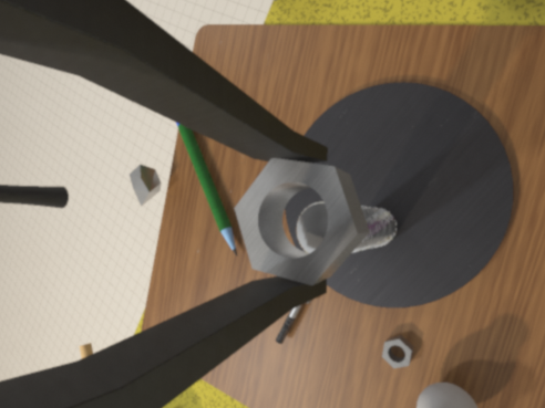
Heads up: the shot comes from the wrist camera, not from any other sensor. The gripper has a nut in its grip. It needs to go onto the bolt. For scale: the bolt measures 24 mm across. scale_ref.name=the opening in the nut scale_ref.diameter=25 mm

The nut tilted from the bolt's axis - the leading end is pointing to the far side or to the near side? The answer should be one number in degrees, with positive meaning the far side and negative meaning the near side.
4.9
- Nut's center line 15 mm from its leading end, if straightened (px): (294, 220)
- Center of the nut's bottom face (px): (312, 220)
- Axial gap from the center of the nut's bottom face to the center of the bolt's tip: 8.9 mm
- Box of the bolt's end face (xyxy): [297, 203, 346, 257]

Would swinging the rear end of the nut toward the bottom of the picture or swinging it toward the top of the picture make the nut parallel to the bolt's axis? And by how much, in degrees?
0.1° down
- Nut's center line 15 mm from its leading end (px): (297, 220)
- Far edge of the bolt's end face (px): (297, 230)
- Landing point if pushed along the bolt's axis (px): (321, 220)
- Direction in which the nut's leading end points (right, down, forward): [0.39, 0.01, 0.92]
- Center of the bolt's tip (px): (321, 230)
